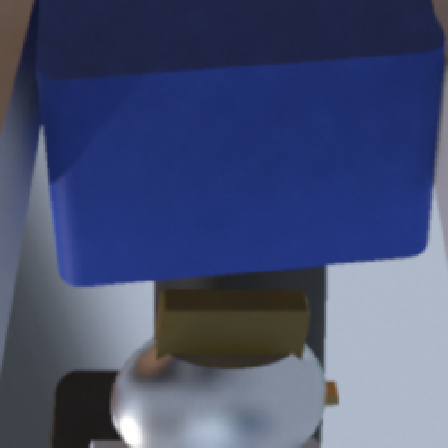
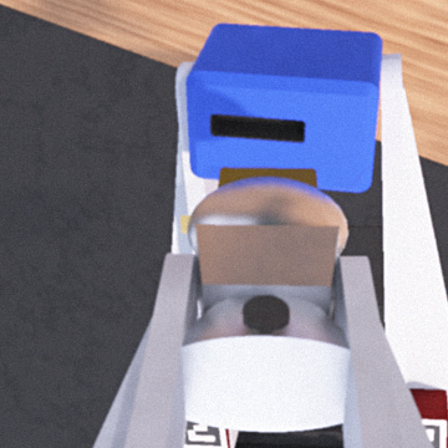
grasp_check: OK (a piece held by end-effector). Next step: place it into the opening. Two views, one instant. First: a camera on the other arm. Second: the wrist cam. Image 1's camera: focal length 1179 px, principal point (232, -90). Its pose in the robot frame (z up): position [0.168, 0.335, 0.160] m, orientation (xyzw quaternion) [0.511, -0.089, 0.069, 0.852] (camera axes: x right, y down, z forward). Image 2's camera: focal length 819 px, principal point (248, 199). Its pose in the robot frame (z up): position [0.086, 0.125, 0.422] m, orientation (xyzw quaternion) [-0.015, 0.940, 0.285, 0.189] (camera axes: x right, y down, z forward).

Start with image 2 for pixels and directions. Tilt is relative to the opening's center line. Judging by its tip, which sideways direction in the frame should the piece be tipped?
Right
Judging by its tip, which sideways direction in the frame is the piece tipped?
Left
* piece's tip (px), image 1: (235, 299)
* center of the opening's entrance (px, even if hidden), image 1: (271, 188)
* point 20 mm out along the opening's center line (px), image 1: (271, 298)
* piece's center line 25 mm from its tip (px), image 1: (215, 425)
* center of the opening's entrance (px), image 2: (257, 128)
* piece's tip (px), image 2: (268, 175)
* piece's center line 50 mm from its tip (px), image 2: (265, 337)
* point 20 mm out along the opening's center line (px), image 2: (243, 172)
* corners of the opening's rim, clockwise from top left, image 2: (210, 114), (304, 121), (303, 142), (211, 135)
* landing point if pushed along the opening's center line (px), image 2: (278, 134)
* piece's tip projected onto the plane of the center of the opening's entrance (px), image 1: (234, 198)
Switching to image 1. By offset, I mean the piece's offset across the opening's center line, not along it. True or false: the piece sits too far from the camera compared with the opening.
False
